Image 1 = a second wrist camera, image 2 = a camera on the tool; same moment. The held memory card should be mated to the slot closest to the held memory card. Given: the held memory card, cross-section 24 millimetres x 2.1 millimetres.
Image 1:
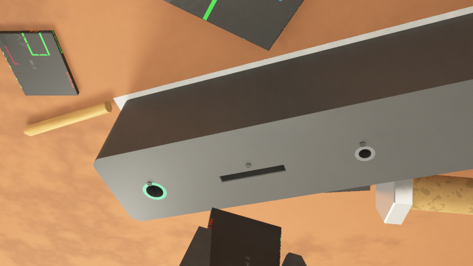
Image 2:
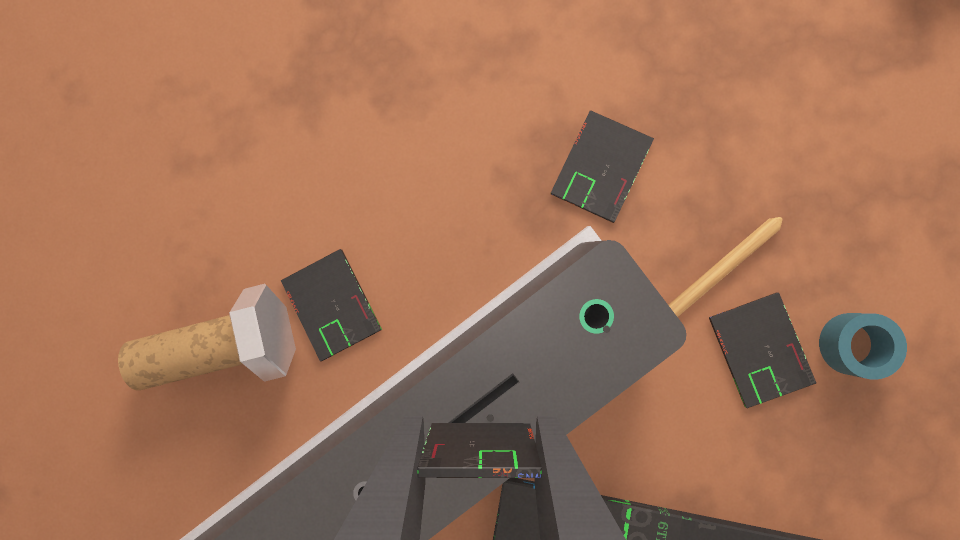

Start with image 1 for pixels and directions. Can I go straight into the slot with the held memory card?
Not yet. Roll the held memory card 38 degrees counterclockwise, as seen from its back end. Then slide it straight in.
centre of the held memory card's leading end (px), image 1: (246, 218)
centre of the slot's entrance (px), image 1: (252, 173)
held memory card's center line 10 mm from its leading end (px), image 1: (243, 243)
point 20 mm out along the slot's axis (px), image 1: (246, 216)
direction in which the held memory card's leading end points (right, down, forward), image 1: [0.10, -0.64, 0.76]
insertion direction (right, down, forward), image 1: [0.11, -0.64, 0.76]
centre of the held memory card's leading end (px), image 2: (480, 427)
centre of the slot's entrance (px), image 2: (480, 405)
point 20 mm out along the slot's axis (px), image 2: (480, 425)
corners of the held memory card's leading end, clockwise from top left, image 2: (431, 422), (530, 423), (530, 431), (431, 431)
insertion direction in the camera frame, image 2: [0.00, -0.03, 1.00]
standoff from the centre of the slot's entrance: 21.3 mm
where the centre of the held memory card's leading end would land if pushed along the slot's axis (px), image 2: (480, 405)
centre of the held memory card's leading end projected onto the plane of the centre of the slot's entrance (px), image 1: (252, 173)
